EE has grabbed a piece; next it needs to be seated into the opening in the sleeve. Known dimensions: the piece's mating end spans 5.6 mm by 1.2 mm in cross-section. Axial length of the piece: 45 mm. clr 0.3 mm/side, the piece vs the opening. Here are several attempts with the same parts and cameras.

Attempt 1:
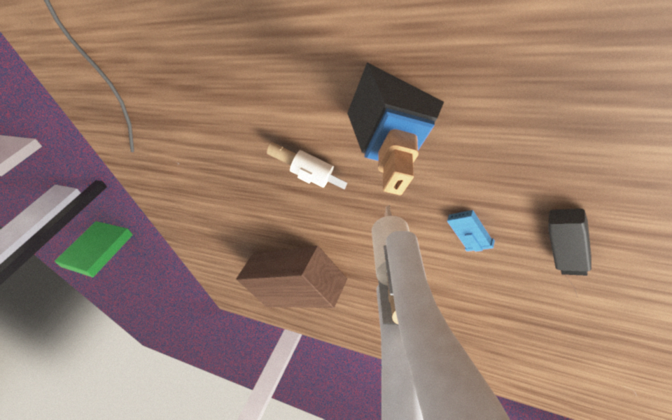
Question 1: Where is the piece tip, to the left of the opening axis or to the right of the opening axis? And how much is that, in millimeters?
left, 4.0 mm
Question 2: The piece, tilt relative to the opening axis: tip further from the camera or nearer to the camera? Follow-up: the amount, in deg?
further, 16 deg
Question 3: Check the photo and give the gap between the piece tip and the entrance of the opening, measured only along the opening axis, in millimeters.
11.7 mm

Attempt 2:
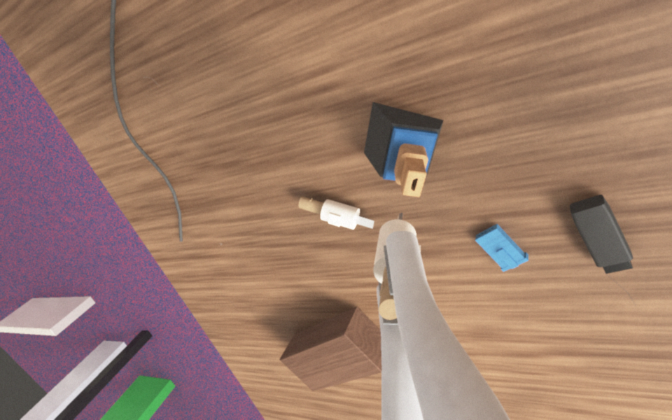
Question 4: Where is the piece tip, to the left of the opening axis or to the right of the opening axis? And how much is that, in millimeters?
left, 7.5 mm
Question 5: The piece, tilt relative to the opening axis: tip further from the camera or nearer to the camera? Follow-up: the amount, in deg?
further, 6 deg
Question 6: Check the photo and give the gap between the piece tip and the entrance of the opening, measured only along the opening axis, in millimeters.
24.8 mm

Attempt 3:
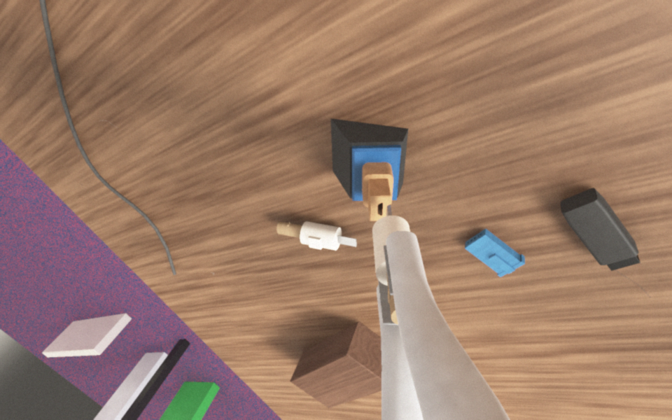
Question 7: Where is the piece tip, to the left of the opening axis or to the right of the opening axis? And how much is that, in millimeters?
right, 2.8 mm
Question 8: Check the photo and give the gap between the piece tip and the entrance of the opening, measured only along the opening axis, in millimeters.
5.8 mm

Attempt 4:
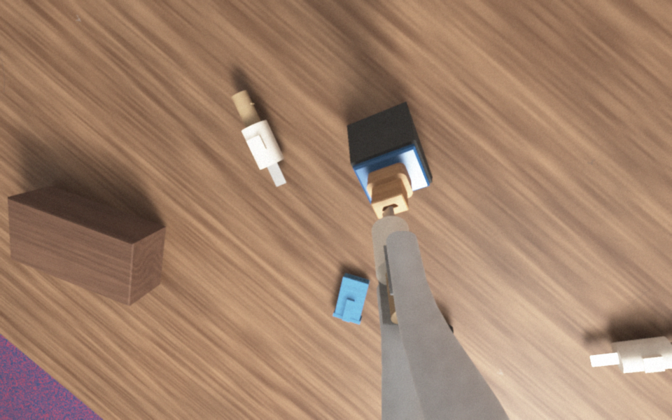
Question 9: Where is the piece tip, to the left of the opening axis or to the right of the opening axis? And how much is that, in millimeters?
left, 1.0 mm
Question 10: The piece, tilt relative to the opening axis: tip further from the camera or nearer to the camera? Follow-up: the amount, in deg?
nearer, 4 deg
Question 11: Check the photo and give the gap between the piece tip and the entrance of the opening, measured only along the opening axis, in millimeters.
3.9 mm
